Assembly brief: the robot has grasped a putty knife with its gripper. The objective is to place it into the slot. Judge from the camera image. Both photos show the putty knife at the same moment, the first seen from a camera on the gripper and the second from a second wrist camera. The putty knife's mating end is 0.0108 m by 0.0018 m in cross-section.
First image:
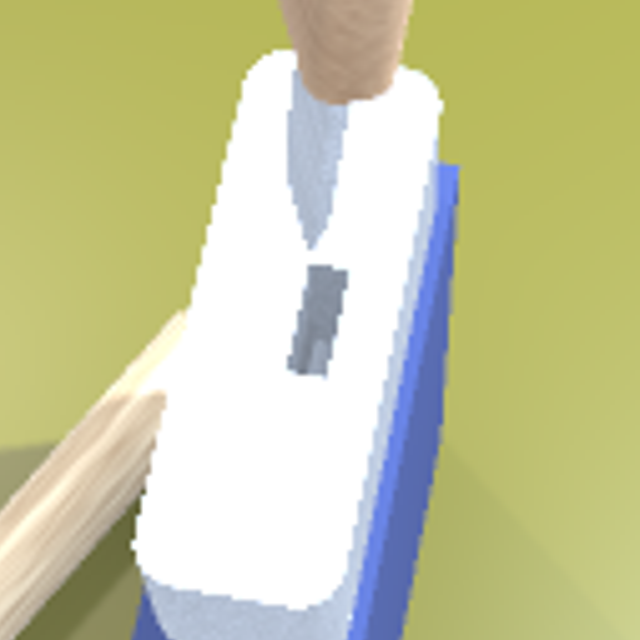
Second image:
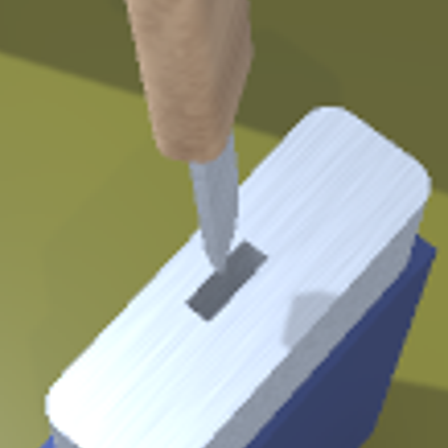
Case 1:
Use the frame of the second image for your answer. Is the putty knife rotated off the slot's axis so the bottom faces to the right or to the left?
right
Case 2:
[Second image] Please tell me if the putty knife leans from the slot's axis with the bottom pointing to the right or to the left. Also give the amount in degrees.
right, 6°
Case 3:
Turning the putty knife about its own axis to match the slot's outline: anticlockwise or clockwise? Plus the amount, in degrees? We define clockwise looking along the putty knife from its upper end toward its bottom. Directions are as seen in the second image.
clockwise, 26°
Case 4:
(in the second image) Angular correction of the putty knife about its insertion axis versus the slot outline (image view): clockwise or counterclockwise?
clockwise
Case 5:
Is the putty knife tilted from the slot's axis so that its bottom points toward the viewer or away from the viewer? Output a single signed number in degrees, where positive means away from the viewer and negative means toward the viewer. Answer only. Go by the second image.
-2
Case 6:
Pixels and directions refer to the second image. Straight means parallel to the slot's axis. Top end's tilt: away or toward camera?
away
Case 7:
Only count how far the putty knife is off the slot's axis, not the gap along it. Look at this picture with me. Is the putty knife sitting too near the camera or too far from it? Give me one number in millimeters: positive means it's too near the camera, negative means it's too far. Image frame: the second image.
+3.4 mm
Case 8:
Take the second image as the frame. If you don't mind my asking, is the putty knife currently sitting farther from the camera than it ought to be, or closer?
closer
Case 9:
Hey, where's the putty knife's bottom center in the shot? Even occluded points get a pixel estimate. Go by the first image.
(301, 217)
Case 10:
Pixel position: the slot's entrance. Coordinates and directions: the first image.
(318, 320)
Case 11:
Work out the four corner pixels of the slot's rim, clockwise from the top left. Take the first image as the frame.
(309, 262), (351, 269), (327, 379), (284, 372)
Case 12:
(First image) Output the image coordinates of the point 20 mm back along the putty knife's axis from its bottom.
(317, 112)
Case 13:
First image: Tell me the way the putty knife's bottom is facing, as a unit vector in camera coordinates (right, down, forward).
[-0.10, 0.33, 0.94]
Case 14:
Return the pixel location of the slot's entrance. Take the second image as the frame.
(226, 280)
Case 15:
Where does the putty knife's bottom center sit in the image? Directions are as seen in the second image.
(226, 248)
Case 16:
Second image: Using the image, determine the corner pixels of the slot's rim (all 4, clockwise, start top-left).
(244, 239), (269, 257), (208, 323), (184, 303)
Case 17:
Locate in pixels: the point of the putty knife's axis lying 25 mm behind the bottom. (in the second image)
(211, 146)
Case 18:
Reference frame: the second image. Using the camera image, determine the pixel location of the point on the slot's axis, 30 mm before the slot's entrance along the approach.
(233, 180)
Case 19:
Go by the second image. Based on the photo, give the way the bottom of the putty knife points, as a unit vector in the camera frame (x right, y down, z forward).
[0.13, 0.32, 0.94]
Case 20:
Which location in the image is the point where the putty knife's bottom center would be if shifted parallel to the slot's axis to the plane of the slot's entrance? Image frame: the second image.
(223, 301)
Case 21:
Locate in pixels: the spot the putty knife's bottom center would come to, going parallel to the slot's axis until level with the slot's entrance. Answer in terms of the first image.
(307, 294)
